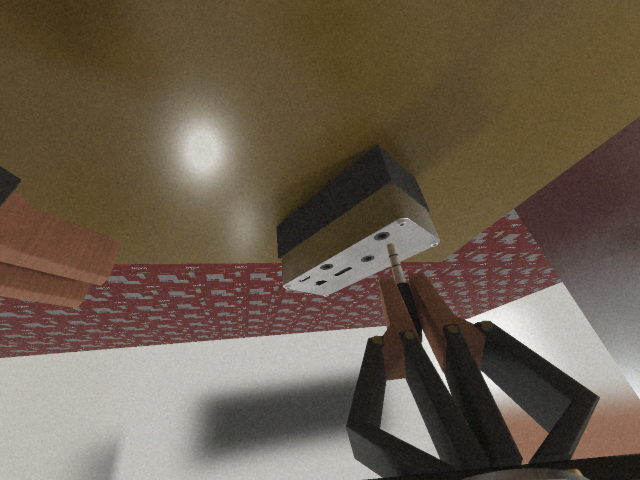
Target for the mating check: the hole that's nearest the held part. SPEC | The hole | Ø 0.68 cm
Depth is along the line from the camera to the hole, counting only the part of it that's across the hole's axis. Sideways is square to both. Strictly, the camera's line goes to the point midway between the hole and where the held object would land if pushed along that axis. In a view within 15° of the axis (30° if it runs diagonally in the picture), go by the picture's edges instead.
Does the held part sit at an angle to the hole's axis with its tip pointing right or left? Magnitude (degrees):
right, 2°
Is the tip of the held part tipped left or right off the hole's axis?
right
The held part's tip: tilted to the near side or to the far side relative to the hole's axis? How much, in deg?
near side, 2°
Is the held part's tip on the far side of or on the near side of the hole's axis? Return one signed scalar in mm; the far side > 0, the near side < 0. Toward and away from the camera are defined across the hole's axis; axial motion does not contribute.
-7.5
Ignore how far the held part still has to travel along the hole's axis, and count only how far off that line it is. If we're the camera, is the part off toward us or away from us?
toward us
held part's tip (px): (390, 244)
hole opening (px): (381, 236)
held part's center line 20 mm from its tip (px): (397, 271)
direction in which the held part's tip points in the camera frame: [-0.11, -0.88, 0.47]
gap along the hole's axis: 12.1 mm
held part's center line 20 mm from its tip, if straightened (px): (398, 270)
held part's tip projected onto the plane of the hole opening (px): (385, 229)
